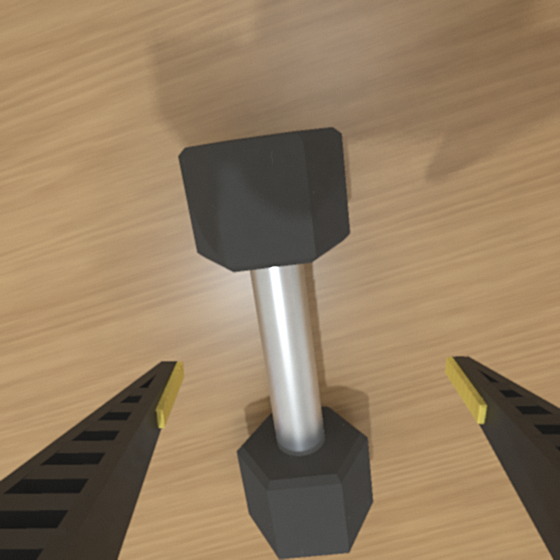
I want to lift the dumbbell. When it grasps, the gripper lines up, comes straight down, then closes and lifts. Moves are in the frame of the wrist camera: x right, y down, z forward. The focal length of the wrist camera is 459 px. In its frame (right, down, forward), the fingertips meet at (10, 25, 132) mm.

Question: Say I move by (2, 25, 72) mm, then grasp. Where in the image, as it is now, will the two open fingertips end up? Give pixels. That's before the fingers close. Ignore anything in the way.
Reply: (221, 393) and (390, 391)

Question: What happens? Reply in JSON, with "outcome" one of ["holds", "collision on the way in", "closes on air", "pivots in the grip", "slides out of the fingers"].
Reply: {"outcome": "closes on air"}
